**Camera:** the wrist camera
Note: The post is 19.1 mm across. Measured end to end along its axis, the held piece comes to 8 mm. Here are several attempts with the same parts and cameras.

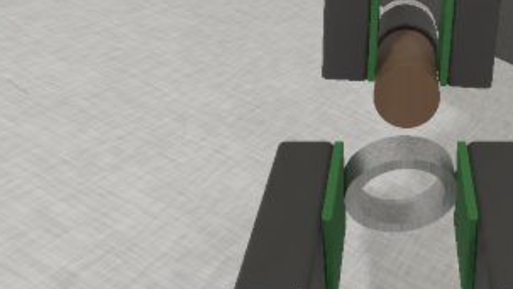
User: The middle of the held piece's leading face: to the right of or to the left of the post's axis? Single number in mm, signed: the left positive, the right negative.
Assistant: 2.3
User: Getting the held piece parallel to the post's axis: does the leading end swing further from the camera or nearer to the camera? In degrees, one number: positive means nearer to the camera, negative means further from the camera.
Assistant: -22.4
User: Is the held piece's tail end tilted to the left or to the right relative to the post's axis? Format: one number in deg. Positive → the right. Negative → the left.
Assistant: 6.3

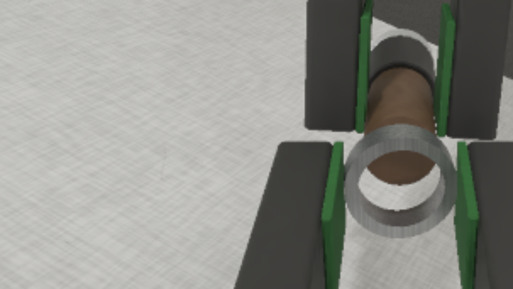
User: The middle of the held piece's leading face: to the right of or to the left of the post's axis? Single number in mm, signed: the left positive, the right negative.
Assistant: 0.3
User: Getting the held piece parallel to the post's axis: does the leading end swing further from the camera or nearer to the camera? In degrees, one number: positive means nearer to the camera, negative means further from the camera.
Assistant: -1.3
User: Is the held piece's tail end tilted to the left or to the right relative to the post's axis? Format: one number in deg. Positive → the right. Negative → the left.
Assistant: 5.1

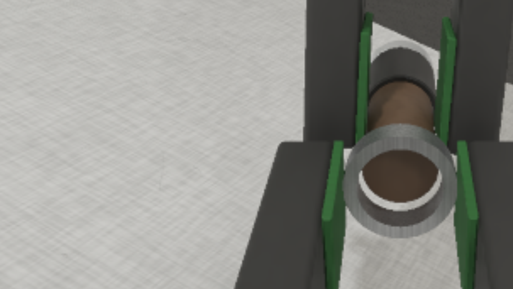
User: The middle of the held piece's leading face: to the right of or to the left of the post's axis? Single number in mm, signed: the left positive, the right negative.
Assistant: 0.0
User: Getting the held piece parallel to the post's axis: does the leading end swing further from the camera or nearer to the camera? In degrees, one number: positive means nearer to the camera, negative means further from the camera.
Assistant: 0.0
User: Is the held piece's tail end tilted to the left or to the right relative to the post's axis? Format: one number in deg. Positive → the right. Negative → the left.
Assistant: 0.0

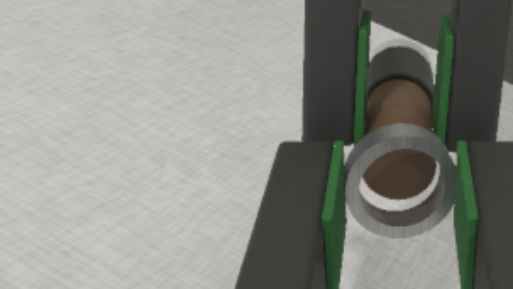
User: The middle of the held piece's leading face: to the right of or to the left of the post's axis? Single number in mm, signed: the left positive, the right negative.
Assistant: 0.0
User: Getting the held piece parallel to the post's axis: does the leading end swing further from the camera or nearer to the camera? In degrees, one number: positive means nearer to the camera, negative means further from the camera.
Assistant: 0.3
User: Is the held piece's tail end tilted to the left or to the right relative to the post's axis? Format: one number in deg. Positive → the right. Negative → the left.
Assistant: 8.4

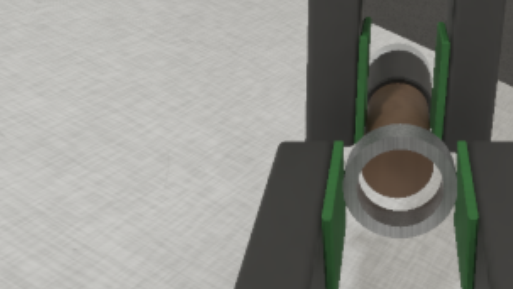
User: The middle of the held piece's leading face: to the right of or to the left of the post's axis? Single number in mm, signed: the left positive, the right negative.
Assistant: -0.8
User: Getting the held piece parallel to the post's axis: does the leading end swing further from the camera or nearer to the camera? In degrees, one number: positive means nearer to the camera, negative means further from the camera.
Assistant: -0.1
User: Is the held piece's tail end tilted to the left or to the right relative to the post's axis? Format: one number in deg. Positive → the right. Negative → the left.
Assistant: 0.1

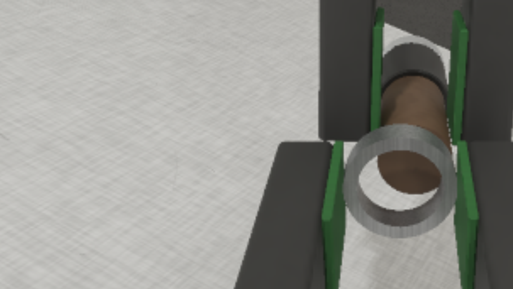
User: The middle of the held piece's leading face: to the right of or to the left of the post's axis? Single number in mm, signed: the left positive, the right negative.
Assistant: 3.8
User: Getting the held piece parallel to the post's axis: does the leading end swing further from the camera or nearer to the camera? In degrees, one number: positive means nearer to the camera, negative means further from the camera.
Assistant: -0.9
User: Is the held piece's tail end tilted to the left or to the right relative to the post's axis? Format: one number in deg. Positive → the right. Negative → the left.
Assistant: 0.9

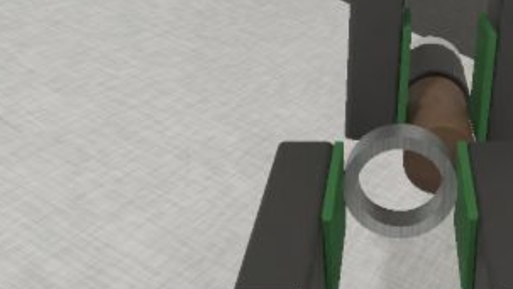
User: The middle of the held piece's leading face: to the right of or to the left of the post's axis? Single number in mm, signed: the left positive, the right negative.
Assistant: 10.2
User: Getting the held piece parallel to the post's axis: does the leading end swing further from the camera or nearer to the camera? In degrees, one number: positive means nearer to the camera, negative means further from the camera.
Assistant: 0.0
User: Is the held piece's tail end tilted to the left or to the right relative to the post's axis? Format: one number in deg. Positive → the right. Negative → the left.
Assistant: 0.0

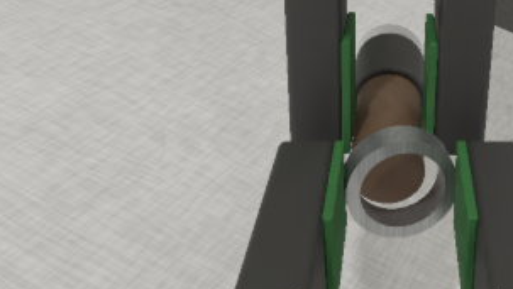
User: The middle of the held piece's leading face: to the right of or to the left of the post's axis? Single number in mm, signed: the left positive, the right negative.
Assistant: -2.5
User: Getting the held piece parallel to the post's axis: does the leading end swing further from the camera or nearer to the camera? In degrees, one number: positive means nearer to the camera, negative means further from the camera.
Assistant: 0.7
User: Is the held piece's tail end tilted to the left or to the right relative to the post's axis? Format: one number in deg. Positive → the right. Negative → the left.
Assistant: 11.0
